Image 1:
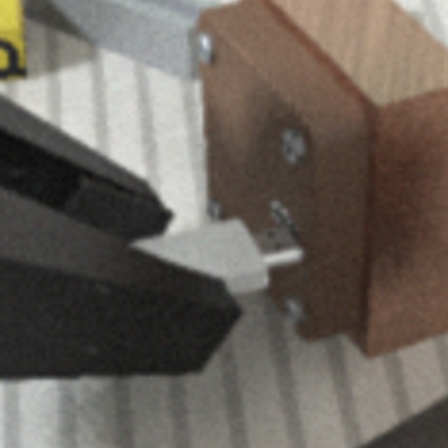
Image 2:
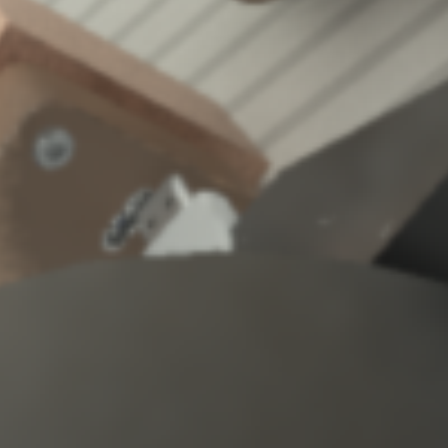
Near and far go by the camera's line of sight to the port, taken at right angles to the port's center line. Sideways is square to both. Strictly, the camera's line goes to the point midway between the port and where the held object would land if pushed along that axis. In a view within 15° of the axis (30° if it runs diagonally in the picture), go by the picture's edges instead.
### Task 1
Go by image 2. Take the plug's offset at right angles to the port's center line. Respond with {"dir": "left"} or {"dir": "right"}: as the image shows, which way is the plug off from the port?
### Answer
{"dir": "right"}

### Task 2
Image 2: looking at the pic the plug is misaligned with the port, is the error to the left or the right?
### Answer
to the right

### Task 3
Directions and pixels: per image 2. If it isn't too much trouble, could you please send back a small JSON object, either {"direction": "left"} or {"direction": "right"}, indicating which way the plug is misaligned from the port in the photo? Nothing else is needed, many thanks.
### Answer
{"direction": "right"}

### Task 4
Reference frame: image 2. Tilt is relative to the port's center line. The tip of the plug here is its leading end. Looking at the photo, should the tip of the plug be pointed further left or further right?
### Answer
It should be pointed further left.

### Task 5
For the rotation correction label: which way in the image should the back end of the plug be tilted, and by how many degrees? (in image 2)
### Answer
Right, 6°
